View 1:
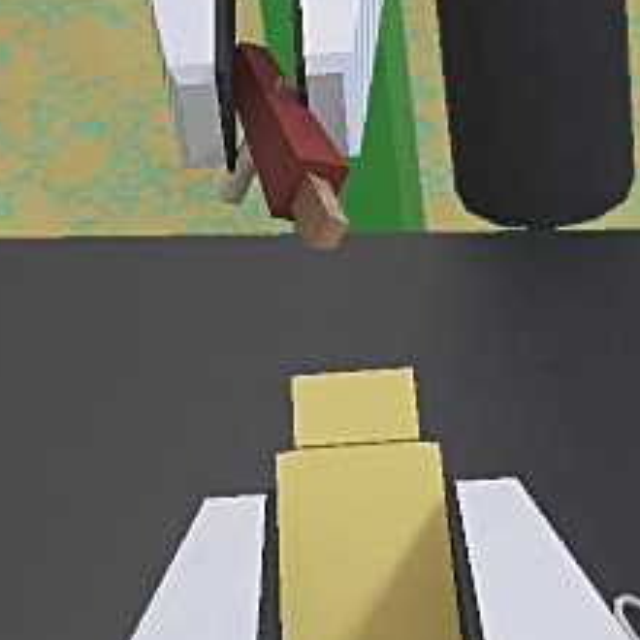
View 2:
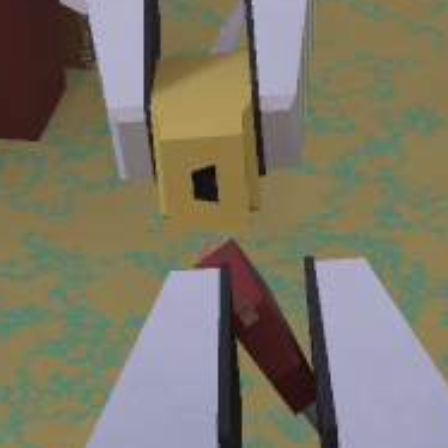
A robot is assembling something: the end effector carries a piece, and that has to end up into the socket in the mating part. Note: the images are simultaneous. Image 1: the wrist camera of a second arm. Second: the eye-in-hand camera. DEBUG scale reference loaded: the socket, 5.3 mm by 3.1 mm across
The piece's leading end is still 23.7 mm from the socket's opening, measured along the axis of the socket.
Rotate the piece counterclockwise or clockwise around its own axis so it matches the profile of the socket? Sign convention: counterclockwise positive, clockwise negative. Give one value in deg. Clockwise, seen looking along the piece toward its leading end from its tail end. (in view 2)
-29
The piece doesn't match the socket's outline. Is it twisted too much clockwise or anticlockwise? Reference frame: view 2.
anticlockwise
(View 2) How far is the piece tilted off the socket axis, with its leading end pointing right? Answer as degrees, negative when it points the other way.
-15
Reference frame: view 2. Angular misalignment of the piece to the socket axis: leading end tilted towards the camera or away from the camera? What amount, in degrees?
1° towards
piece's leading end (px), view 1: (330, 234)
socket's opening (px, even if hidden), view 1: (356, 419)
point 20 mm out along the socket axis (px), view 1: (344, 261)
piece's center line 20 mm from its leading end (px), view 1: (274, 118)
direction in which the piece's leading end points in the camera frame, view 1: [0.26, 0.59, -0.77]
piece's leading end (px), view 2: (212, 254)
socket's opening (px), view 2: (204, 184)
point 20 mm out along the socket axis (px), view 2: (202, 244)
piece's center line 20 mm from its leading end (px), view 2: (263, 334)
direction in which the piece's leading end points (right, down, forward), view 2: [-0.22, -0.24, 0.95]
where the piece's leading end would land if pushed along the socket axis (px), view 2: (214, 182)
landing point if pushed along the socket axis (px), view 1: (342, 418)
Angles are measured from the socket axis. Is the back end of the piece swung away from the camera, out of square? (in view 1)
Yes
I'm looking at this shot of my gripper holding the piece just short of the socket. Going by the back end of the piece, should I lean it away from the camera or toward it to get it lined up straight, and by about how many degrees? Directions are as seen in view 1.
Toward the camera, 3°
